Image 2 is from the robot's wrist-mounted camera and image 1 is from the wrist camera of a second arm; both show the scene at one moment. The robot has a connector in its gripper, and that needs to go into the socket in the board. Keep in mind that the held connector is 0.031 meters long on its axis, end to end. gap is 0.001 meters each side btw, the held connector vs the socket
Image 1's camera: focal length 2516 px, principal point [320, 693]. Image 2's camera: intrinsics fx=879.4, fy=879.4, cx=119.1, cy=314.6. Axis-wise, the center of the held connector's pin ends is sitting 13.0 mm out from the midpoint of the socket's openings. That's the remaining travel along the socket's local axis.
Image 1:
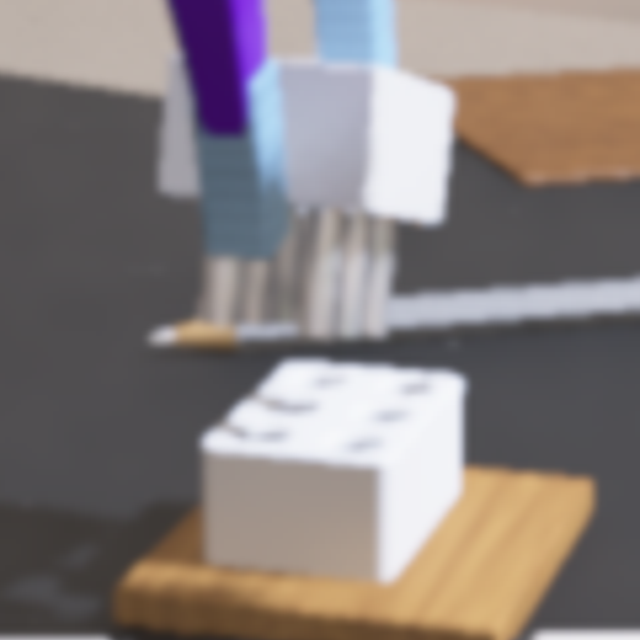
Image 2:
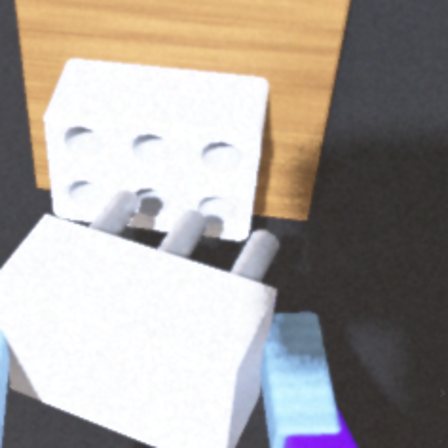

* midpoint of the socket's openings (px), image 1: [335, 409]
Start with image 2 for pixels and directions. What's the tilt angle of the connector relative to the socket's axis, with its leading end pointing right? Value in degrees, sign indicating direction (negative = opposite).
15
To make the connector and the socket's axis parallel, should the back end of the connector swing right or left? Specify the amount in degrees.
right, 15°
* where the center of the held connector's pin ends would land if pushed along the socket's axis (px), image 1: [296, 430]
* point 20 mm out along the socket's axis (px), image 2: [128, 259]
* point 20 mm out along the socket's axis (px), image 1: [335, 256]
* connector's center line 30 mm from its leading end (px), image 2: [112, 376]
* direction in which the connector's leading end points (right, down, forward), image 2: [0.44, -0.67, 0.59]
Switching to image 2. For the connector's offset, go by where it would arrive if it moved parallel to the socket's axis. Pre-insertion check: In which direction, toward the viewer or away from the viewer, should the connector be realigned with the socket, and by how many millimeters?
Toward the viewer, 1 mm
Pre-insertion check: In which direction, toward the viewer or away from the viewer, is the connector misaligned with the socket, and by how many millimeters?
Away from the viewer, 1 mm
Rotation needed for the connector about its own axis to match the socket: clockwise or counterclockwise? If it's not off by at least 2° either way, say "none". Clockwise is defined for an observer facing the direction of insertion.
none
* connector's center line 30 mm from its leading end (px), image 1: [316, 81]
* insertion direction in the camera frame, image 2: [0.20, -0.75, 0.64]
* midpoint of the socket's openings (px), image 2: [149, 179]
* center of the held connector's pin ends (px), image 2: [192, 247]
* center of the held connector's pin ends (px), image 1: [295, 329]
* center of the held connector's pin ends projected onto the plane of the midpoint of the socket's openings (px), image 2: [203, 195]
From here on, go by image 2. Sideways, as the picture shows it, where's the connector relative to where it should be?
Too far right
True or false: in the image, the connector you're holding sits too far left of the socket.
False
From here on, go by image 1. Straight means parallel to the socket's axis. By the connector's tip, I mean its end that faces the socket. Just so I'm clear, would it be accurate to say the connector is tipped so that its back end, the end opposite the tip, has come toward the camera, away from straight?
No
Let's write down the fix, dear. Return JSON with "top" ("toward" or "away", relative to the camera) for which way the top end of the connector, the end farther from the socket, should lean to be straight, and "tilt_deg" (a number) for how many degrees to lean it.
{"top": "toward", "tilt_deg": 14}
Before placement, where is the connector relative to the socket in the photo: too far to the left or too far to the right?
It's too far to the left.
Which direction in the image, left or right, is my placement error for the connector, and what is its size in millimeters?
Left, 5 mm
